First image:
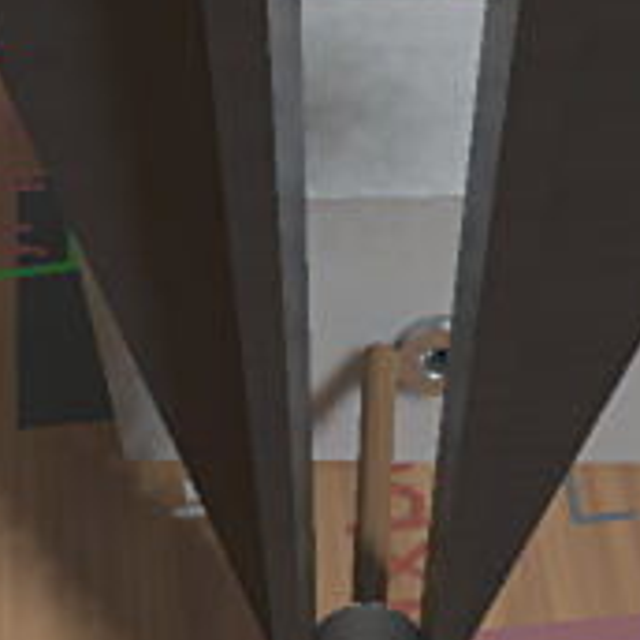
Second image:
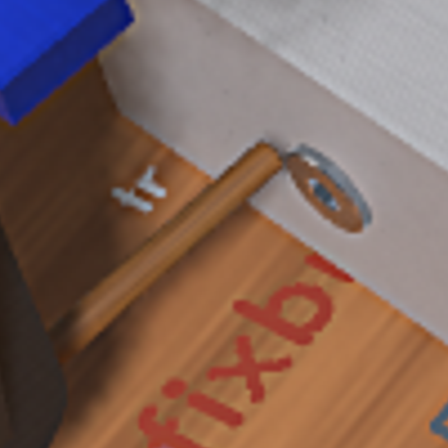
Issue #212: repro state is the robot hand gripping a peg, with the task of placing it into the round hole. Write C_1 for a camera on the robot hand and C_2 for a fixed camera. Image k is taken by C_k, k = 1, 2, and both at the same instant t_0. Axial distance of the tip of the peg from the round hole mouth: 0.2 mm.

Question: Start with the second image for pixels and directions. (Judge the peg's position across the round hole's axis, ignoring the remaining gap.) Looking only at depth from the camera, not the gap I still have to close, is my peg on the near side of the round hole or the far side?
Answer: It's on the far side.
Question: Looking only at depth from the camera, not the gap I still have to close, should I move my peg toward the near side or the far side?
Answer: Toward the near side.
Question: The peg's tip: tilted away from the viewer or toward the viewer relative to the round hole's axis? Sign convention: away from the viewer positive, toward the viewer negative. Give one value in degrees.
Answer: 0
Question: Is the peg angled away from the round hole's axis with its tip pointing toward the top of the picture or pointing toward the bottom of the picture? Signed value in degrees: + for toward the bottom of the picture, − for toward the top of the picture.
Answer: 0
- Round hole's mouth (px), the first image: (440, 363)
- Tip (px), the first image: (380, 351)
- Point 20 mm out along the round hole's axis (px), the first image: (438, 495)
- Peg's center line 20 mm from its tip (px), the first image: (374, 484)
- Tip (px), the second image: (272, 152)
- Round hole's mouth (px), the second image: (322, 194)
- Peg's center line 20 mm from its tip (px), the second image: (147, 264)
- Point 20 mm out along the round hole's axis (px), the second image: (198, 307)
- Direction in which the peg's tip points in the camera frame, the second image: [0.63, -0.63, 0.46]
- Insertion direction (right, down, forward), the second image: [0.62, -0.63, 0.46]
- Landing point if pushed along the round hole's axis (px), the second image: (273, 151)
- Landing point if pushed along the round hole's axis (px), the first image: (380, 350)
